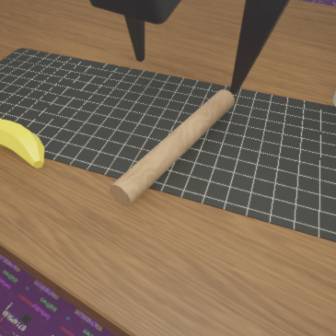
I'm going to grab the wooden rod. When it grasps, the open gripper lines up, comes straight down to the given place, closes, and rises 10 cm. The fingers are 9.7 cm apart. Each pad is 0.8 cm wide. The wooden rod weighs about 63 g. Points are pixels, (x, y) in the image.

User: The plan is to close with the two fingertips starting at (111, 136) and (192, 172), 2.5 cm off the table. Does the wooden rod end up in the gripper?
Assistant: No.
